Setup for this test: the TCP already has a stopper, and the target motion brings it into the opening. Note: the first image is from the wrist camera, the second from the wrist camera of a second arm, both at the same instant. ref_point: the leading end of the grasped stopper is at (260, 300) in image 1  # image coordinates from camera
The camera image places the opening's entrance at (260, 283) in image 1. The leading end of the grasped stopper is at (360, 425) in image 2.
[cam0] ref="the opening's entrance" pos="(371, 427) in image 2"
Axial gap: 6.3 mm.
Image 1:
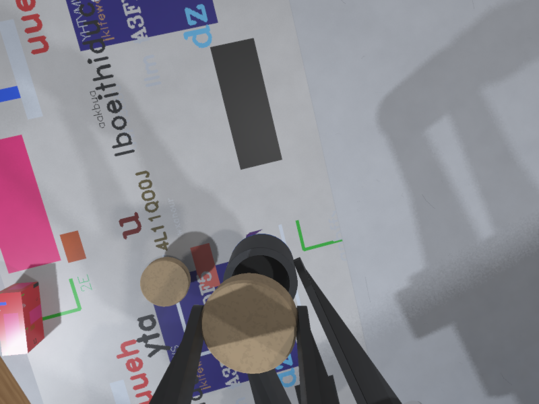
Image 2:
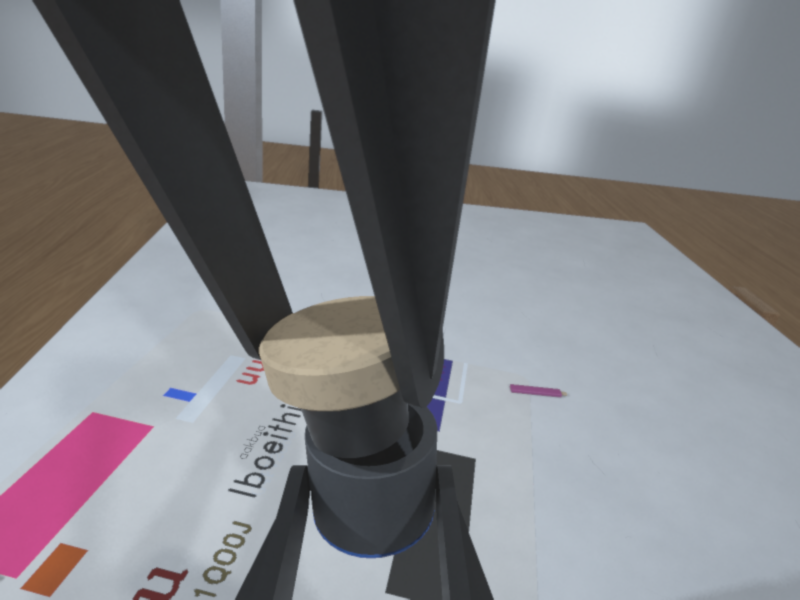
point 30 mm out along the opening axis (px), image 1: (258, 308)
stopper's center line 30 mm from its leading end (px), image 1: (247, 328)
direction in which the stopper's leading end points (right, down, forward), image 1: [0.16, -0.12, 0.98]
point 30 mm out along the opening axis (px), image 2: (368, 341)
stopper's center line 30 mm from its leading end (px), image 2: (340, 329)
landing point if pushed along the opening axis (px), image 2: (360, 442)
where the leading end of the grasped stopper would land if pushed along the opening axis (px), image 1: (260, 296)

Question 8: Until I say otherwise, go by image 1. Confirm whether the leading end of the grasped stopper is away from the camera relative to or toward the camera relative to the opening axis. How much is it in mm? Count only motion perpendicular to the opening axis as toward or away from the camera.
away, 7 mm

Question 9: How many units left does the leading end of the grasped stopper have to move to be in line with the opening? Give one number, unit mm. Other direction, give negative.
1

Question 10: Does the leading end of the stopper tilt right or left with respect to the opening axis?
right

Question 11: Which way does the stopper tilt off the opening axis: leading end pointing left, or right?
right

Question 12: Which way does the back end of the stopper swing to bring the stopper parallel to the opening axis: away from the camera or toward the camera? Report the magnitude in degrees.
0°

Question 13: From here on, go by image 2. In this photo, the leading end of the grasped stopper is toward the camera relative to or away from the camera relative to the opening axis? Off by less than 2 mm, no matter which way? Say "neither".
toward

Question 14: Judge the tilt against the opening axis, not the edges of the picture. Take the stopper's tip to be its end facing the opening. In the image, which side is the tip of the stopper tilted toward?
Right
